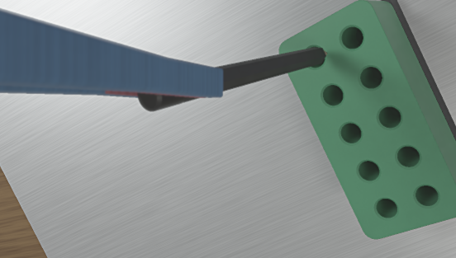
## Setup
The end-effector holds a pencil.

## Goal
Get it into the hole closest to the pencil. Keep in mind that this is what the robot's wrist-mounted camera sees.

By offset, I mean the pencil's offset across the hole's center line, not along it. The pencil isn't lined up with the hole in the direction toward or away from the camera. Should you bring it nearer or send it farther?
Farther
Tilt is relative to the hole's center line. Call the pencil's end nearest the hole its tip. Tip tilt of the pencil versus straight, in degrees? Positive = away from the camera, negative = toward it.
-4°
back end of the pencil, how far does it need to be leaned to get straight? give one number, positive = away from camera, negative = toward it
-4°
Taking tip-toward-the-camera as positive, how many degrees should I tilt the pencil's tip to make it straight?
-4 degrees
